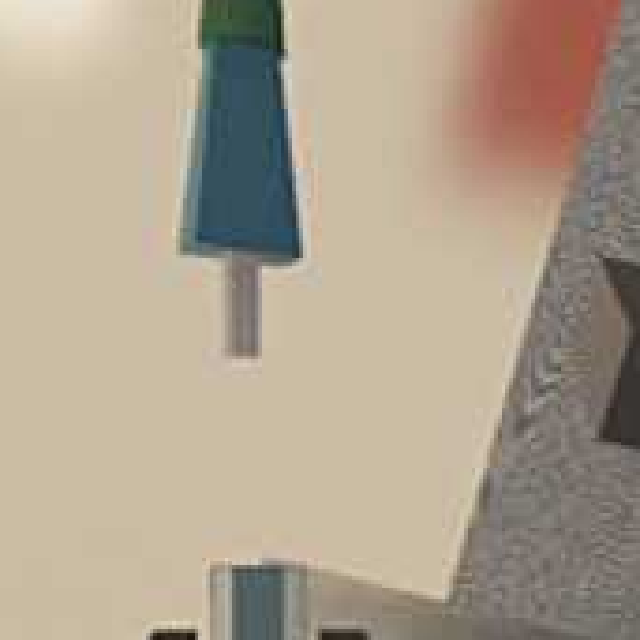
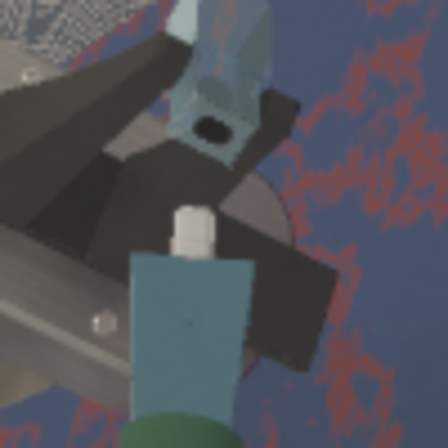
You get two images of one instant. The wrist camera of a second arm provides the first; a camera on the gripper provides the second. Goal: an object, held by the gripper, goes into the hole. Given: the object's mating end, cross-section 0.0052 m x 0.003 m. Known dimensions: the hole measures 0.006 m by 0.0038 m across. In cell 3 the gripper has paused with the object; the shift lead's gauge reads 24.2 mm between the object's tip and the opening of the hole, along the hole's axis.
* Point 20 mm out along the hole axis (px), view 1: (258, 390)
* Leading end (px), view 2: (195, 216)

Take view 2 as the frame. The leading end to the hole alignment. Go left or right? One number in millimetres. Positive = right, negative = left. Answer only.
1.9

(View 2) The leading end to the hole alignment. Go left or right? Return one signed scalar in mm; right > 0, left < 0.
1.9
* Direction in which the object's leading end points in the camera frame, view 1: [0.00, 0.92, -0.38]
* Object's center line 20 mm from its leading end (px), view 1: (241, 201)

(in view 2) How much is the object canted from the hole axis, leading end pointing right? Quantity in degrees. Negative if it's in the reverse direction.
0

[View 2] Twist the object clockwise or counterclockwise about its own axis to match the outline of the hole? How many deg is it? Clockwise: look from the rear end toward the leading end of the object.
Hard to tell from this view: probably between 53 degrees clockwise and 18 degrees clockwise. I'd look again from closer, or from another side.
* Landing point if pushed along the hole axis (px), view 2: (200, 123)
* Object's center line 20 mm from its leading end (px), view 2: (189, 312)
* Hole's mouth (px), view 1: (258, 566)

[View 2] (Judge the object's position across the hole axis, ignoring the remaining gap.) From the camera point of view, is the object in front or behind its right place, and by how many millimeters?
In front, 1.3 mm

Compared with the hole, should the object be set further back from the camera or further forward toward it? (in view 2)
Further back
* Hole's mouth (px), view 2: (213, 131)
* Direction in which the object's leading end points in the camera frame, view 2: [0.08, -0.38, 0.92]
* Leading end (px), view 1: (240, 356)
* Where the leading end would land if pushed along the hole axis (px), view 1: (238, 566)
